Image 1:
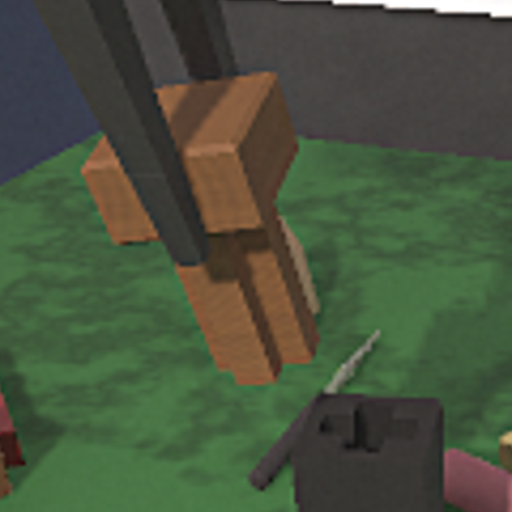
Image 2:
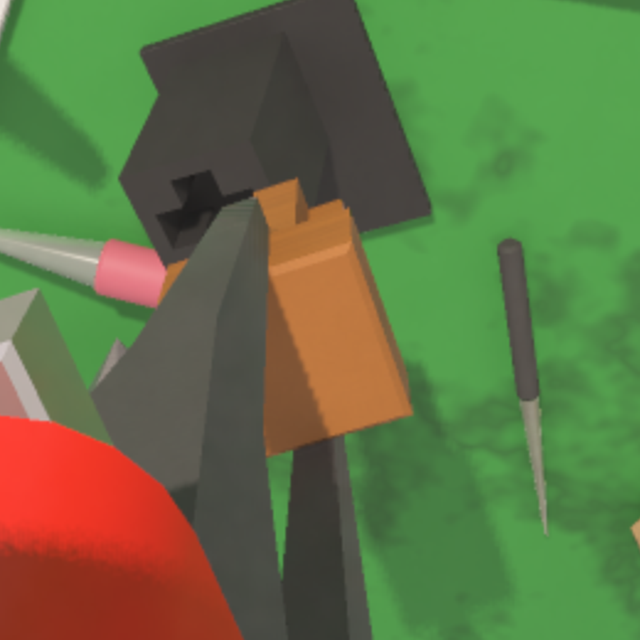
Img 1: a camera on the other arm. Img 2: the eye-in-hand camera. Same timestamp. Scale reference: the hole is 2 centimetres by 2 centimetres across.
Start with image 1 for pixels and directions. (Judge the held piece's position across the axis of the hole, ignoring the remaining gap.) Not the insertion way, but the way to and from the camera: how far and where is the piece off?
4 mm too far from the camera
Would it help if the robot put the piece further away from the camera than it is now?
No
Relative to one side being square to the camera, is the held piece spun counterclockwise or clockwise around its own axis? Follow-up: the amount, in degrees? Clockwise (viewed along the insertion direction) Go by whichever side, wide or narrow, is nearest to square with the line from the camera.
25° clockwise
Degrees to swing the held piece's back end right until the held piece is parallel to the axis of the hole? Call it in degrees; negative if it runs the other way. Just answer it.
12
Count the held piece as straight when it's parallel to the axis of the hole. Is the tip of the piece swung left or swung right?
It's swung right.
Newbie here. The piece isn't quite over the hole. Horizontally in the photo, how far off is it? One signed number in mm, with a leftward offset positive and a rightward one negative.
+18 mm
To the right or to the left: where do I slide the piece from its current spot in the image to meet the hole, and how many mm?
To the right, 18 mm
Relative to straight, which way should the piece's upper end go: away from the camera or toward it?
Its upper end should go away from the camera.
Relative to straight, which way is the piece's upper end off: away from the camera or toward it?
Its upper end is off toward the camera.
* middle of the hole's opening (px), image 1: x=368, y=426
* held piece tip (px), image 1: x=269, y=354
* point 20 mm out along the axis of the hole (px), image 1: x=362, y=335
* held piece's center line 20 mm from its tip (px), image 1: x=235, y=264
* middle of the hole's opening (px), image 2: x=211, y=219
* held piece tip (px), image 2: x=294, y=236
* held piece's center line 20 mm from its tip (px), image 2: x=292, y=282
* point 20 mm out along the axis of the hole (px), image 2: x=191, y=280
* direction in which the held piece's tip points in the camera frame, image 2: [0.00, -0.39, 0.92]
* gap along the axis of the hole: 15 mm
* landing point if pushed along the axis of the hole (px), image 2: x=304, y=191
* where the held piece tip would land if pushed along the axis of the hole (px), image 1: x=277, y=422
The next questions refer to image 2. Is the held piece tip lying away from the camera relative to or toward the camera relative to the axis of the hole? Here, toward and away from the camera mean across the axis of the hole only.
toward
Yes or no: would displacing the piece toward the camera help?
No
